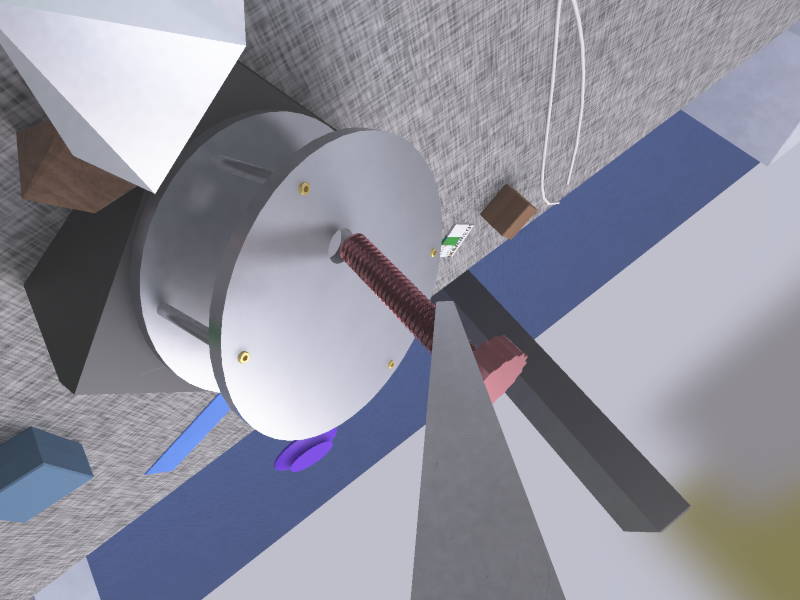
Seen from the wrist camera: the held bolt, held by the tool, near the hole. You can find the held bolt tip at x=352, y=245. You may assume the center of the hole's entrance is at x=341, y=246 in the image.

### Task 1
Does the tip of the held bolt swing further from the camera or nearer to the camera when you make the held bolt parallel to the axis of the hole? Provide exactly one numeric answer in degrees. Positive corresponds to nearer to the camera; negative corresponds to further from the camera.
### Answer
1
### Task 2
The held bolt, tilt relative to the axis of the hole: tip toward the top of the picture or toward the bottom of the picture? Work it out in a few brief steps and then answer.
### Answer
Tip at x=352, y=245
50 mm back along its center line: x=443, y=339
If it were straight, that would be at x=473, y=290
The difference has a component of 57.0 px toward the bottom of the picture
At about 3.21 px/mm, that's 57.0 / 3.21 = 17.8 mm
Its rear end leans asin(17.8 / 50) = 21° that way, so its tip points toward the top of the picture
Answer: Up
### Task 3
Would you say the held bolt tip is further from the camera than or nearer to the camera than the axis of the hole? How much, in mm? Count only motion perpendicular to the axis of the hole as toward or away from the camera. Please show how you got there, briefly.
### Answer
Tip at x=352, y=245, hole at x=341, y=246
Gap along the axis ≈ 3.9 mm
Pushed straight in, it lands at x=343, y=242
Its miss has a component of 1.2 px further from the camera
Scale that way ≈ 1.73 px/mm
Offset = 1.2 / 1.73 = 0.7 mm
Answer: Further, 0.7 mm
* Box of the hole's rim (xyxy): [328, 228, 353, 263]
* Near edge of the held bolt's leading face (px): x=342, y=242
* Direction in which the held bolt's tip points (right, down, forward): [-0.61, -0.64, 0.46]
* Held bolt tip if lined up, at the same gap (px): x=349, y=249
